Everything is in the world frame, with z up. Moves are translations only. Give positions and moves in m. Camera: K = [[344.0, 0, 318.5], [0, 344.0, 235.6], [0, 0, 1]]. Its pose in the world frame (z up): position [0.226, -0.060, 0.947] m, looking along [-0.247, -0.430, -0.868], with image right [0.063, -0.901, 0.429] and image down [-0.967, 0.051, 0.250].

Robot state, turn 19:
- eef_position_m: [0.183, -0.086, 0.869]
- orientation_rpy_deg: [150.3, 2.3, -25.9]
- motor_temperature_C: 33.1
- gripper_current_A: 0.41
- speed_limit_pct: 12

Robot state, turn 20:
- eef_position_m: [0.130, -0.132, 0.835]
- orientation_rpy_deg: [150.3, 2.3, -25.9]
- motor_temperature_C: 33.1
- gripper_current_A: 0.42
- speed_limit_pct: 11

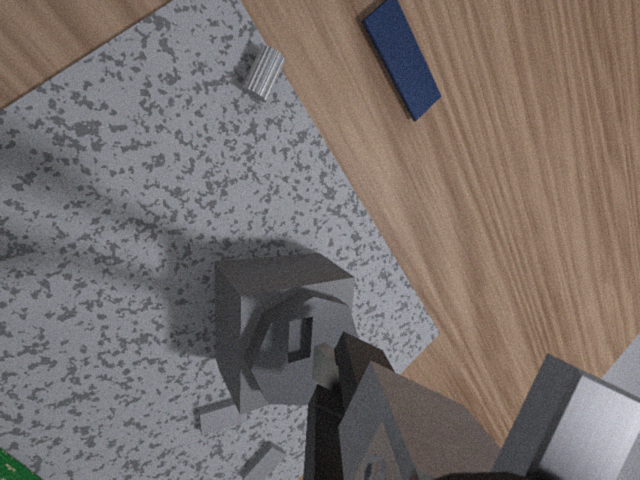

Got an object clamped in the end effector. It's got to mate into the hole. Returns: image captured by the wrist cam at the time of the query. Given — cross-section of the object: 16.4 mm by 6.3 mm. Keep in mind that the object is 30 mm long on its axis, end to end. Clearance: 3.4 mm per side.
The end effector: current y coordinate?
-0.132 m
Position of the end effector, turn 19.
[0.183, -0.086, 0.869]
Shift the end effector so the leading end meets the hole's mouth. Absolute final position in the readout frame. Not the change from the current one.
[0.133, -0.129, 0.821]
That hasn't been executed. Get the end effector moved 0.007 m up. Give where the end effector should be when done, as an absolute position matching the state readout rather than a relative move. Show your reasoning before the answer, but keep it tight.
Now at [0.130, -0.132, 0.835]
Move by [0.000, 0.000, 0.007]
x: 0.130 + 0.000 = 0.130
y: -0.132 + 0.000 = -0.132
z: 0.835 + 0.007 = 0.842
Answer: [0.130, -0.132, 0.842]
